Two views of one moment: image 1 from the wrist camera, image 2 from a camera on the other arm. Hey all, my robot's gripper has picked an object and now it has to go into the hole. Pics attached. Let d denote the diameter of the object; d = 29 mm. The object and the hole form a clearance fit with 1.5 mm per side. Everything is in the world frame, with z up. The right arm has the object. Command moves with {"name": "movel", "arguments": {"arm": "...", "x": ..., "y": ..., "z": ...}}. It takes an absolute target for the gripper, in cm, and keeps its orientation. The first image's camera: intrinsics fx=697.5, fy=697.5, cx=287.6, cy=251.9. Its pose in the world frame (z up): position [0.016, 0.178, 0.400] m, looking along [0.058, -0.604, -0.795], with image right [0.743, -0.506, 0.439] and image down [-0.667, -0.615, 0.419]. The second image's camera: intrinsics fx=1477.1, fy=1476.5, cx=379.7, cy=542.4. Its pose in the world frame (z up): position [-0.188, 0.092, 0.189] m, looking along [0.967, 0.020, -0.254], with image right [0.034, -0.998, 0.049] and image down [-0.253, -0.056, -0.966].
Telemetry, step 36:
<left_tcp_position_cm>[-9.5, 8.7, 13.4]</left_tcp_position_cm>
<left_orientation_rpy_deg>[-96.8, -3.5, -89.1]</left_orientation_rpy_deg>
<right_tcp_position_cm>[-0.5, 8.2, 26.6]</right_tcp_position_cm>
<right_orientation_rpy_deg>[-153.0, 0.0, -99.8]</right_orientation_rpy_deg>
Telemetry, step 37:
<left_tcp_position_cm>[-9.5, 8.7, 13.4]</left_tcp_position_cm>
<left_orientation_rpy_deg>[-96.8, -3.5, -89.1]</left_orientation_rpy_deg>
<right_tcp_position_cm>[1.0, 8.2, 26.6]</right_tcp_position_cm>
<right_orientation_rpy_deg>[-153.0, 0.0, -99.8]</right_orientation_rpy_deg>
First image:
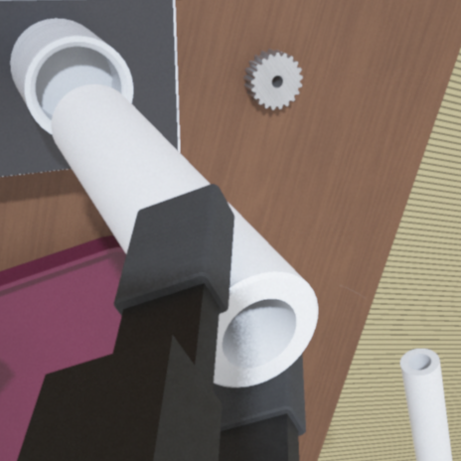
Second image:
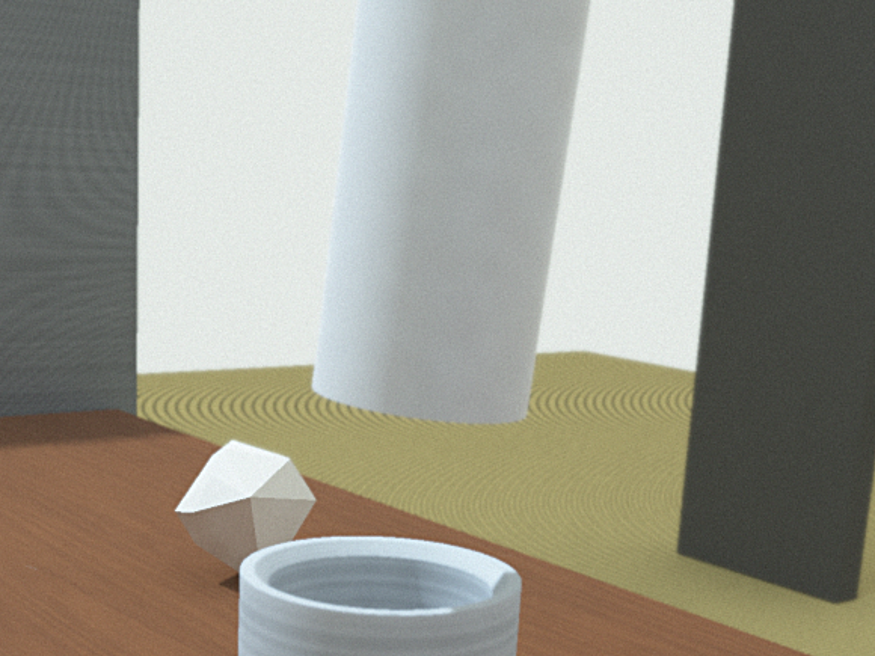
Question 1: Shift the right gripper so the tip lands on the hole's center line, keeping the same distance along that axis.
{"name": "movel", "arguments": {"arm": "right", "x": 1.4, "y": 8.6, "z": 26.6}}
